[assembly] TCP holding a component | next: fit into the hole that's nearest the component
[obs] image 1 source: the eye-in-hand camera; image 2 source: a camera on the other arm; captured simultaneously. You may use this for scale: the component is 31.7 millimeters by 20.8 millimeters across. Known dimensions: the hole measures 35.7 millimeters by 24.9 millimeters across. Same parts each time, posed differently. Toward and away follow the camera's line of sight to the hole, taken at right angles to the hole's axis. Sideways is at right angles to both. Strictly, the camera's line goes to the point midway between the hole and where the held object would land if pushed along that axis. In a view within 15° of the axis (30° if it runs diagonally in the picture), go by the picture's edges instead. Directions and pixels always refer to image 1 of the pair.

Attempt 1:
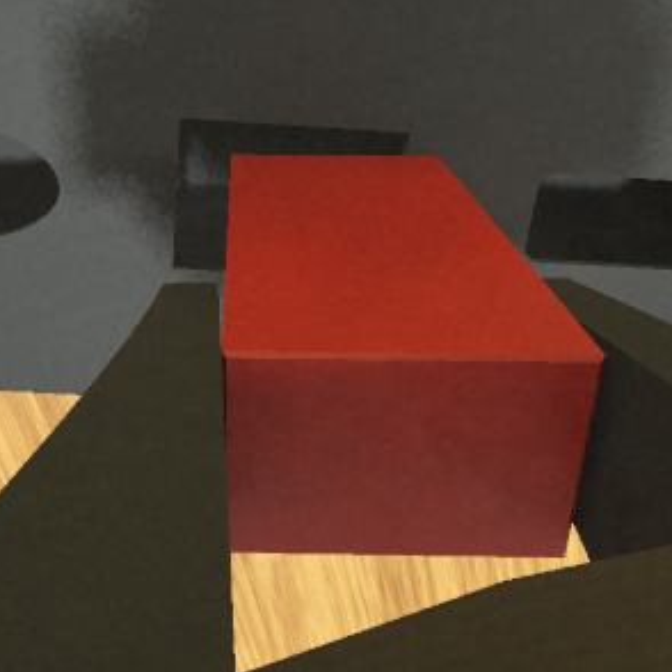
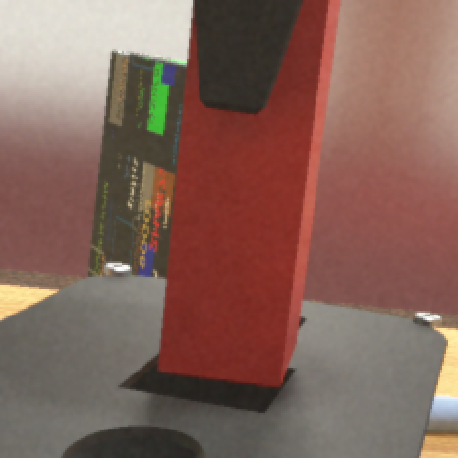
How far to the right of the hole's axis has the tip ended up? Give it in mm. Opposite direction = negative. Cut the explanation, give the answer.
+6
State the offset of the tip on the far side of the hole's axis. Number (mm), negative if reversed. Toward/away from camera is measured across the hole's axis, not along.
+4
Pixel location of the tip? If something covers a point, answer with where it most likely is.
(330, 219)
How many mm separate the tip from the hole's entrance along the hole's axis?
2 mm

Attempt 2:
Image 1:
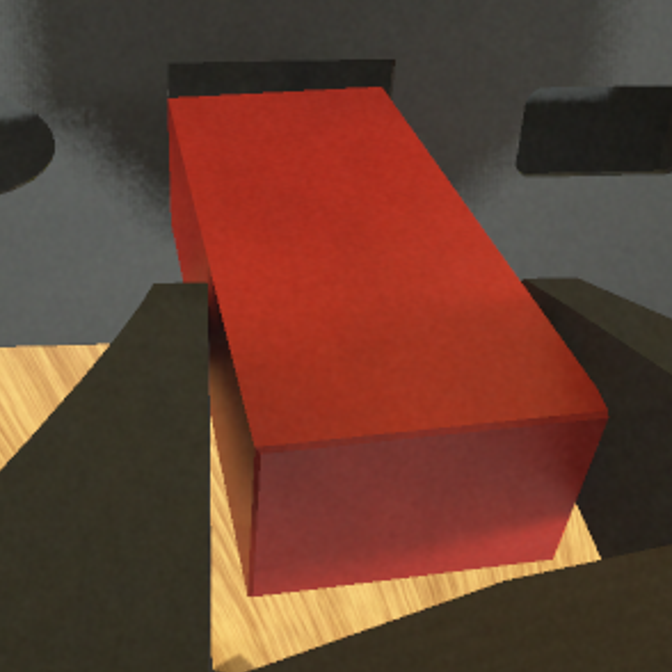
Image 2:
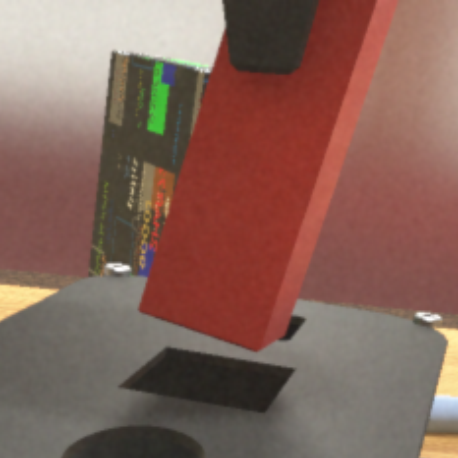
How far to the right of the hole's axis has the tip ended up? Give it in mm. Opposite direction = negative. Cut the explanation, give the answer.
-2
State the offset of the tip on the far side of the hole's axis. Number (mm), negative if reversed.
-1
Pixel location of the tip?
(272, 155)
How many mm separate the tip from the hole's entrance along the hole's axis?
10 mm

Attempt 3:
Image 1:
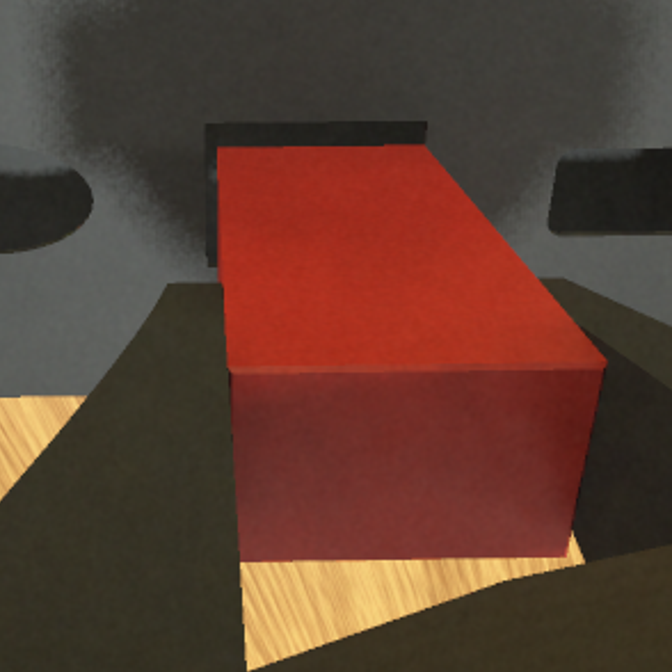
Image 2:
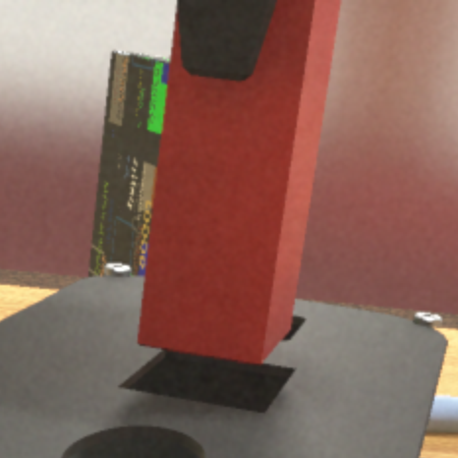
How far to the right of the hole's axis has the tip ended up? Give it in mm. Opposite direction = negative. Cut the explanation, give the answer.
0
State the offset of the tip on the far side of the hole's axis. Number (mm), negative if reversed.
0
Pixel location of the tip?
(317, 210)
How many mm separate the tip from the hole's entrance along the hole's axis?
7 mm

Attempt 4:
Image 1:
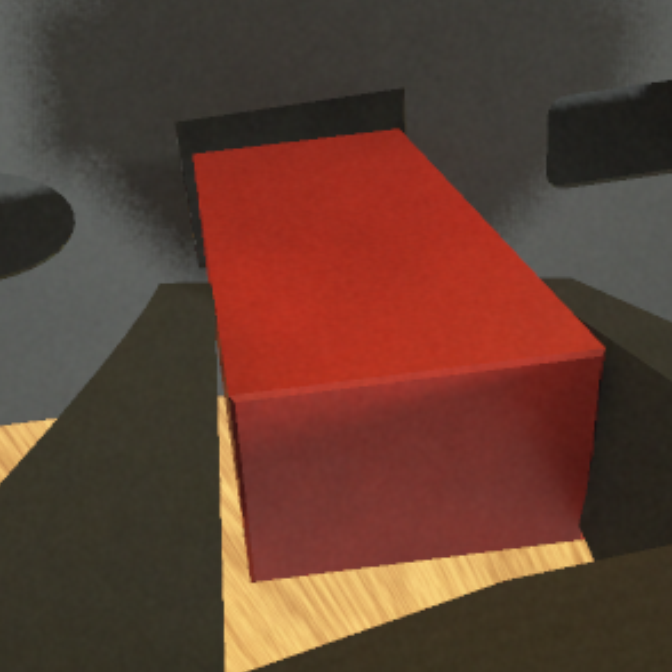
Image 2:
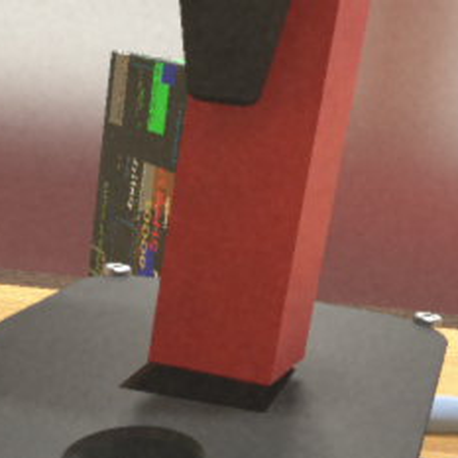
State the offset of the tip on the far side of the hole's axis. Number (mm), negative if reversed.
+3
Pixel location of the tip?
(299, 205)
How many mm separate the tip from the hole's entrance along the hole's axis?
3 mm

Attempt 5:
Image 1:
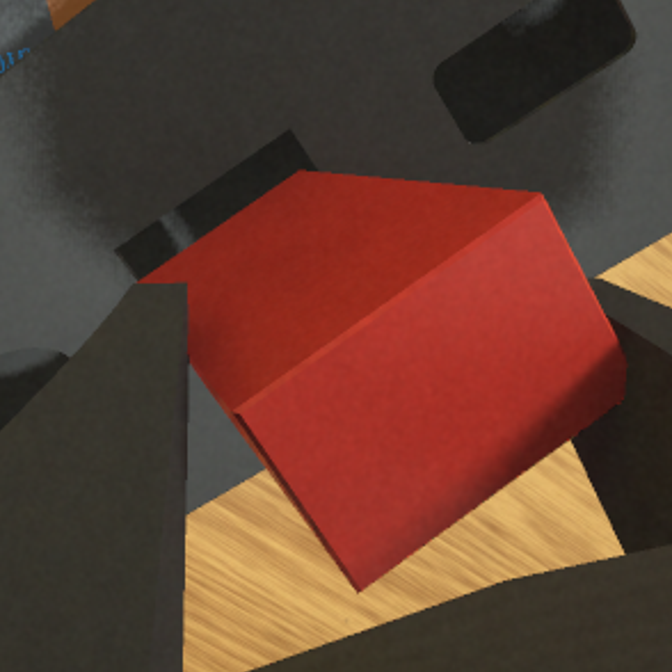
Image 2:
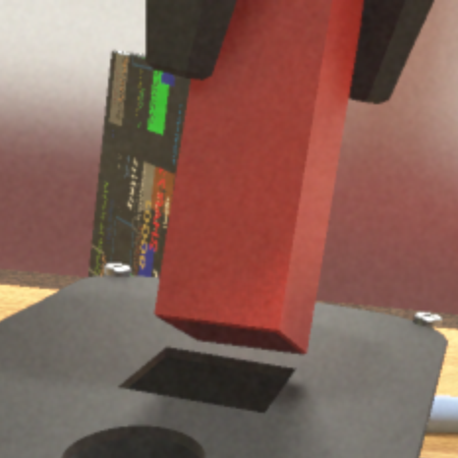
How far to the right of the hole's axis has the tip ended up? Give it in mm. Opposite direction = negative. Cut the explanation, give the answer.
+2
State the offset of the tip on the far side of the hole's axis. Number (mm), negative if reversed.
+2
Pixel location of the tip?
(251, 280)
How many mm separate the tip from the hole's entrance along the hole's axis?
8 mm

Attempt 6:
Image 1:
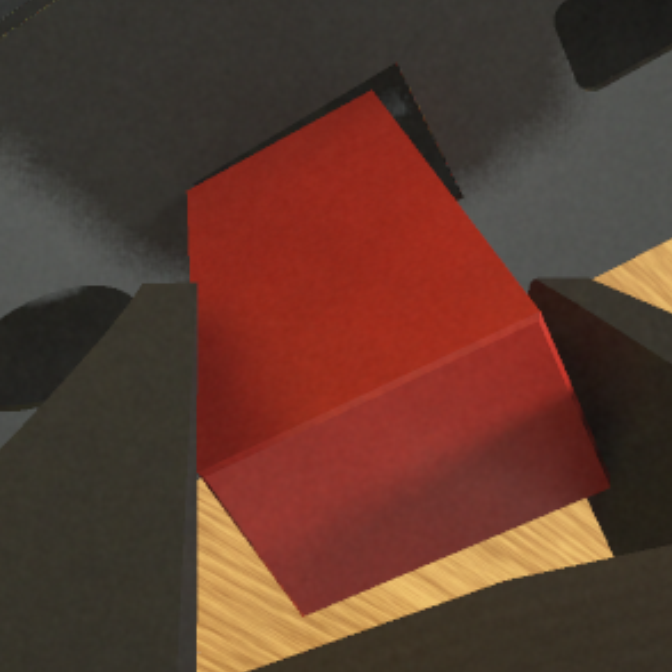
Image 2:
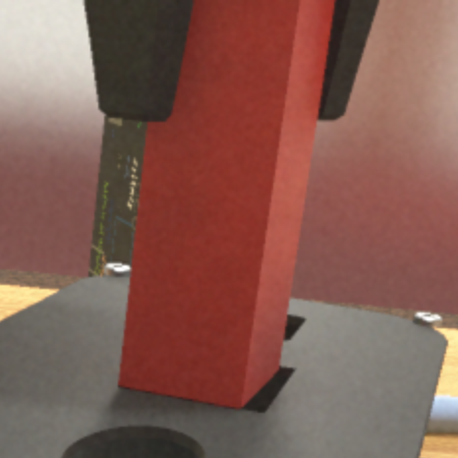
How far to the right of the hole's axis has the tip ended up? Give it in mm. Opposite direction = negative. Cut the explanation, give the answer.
-3
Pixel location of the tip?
(307, 196)
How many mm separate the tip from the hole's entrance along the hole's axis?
0 mm
